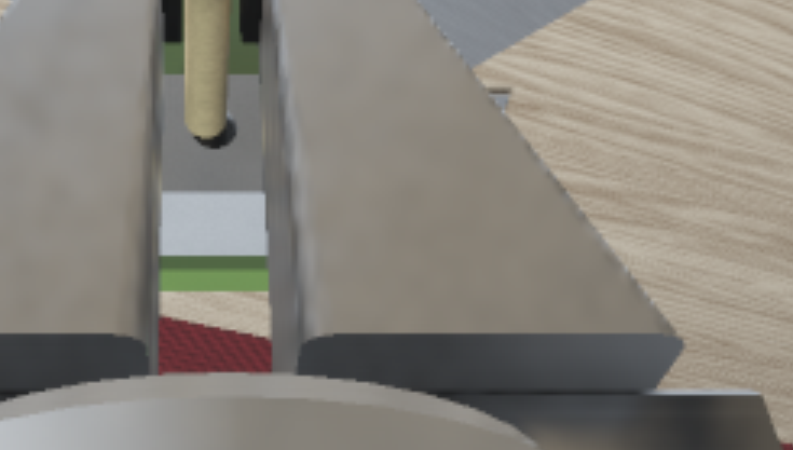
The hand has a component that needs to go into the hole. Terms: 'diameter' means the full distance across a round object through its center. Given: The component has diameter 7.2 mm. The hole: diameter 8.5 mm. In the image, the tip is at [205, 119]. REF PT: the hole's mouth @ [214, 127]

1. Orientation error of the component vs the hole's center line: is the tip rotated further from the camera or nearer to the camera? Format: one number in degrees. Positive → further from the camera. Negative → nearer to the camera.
0

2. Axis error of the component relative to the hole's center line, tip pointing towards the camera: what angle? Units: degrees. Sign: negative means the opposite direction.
0

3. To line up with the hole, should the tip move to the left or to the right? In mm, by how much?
right, 2 mm

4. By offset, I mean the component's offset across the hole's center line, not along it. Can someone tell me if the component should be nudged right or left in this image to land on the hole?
It should be nudged right.

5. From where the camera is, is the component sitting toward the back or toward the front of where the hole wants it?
front

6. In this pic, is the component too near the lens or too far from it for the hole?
Too near

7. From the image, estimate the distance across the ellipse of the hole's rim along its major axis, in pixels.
46 px

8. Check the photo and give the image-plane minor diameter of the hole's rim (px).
41 px

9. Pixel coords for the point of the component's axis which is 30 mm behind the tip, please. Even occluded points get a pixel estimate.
[207, 10]

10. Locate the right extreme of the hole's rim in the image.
[237, 128]

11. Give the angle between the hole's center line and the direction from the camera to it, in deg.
32 deg

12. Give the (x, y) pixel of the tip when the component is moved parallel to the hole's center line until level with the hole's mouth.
[205, 156]

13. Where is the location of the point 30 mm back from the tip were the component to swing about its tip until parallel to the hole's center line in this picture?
[207, 10]
